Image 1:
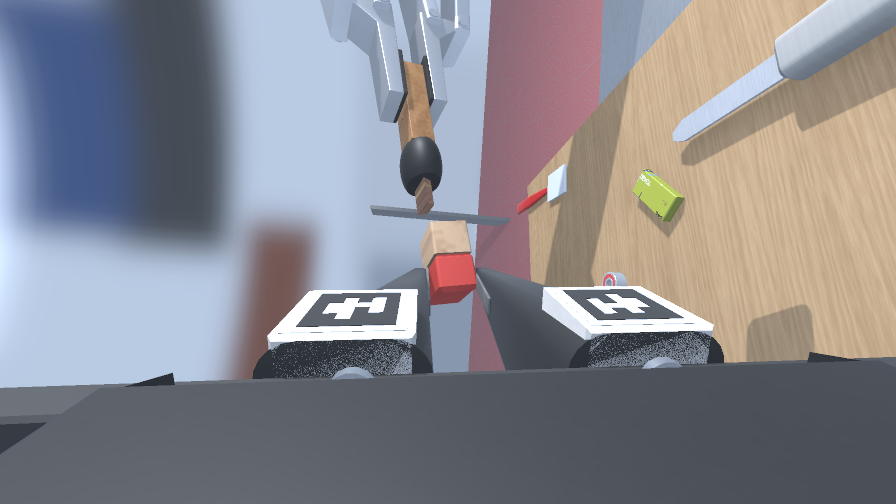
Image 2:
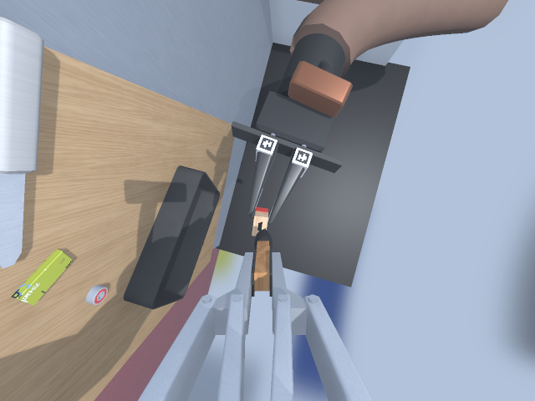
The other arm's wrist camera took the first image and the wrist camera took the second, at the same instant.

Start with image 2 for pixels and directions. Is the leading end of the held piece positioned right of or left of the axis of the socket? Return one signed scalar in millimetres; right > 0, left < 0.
4

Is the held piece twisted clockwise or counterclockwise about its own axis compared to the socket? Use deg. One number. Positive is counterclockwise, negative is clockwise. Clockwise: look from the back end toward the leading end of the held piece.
8

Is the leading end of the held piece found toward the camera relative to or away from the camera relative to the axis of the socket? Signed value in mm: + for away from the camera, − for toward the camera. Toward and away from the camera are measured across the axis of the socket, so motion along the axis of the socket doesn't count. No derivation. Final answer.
1
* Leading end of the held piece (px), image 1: (426, 209)
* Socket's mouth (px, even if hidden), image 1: (441, 233)
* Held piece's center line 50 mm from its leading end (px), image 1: (411, 103)
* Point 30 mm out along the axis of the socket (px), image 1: (430, 163)
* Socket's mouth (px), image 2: (259, 226)
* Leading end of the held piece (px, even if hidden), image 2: (264, 233)
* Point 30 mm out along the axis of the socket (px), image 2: (258, 243)
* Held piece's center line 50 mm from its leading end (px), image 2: (262, 267)
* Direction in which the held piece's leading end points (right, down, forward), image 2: [0.00, -0.33, 0.94]
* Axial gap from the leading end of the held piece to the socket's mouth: 10 mm
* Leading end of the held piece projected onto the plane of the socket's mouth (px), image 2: (264, 227)
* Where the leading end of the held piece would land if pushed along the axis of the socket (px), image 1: (430, 234)
